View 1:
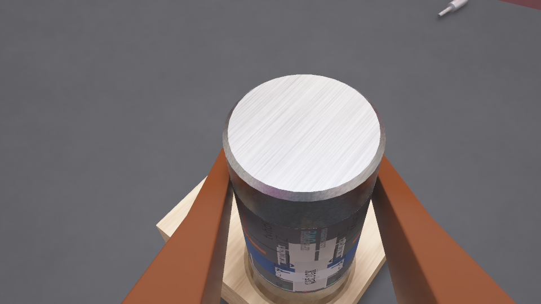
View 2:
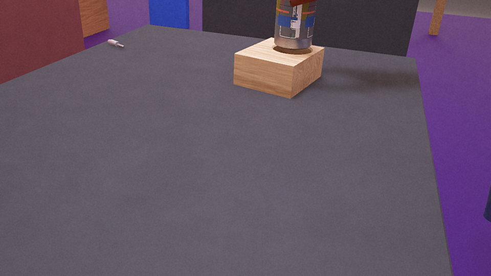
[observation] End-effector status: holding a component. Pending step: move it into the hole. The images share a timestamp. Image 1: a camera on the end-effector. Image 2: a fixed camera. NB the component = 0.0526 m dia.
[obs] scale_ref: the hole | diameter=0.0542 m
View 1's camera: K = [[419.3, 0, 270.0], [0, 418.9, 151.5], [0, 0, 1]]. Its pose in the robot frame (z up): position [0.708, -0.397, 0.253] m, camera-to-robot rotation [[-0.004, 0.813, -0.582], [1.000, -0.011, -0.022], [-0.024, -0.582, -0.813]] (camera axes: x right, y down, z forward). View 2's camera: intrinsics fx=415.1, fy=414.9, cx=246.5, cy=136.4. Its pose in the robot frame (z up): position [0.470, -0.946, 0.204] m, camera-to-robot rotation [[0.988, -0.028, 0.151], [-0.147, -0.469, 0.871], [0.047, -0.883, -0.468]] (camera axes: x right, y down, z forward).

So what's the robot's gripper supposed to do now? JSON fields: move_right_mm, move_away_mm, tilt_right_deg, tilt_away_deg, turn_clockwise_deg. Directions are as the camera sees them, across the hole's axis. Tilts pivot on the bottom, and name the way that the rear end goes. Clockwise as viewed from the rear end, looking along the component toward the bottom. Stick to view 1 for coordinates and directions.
{"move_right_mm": -0.4, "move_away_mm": -0.2, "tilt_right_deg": 2, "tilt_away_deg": -1, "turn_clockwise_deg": 0}
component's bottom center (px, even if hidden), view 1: [300, 250]
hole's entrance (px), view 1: [299, 255]
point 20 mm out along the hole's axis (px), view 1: [300, 239]
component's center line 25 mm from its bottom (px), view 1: [301, 228]
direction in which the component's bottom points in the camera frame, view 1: [0.05, 0.59, 0.80]
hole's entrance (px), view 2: [292, 48]
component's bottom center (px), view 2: [292, 44]
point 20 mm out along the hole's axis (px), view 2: [293, 34]
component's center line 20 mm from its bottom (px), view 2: [293, 30]
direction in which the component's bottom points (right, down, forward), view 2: [-0.04, 0.87, 0.49]
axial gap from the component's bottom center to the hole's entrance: 5.7 mm
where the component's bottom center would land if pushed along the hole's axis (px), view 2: [292, 48]
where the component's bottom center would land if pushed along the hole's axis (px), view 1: [300, 255]

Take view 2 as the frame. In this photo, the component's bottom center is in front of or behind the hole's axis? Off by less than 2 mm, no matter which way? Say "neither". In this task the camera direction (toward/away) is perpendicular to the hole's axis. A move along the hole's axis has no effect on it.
neither
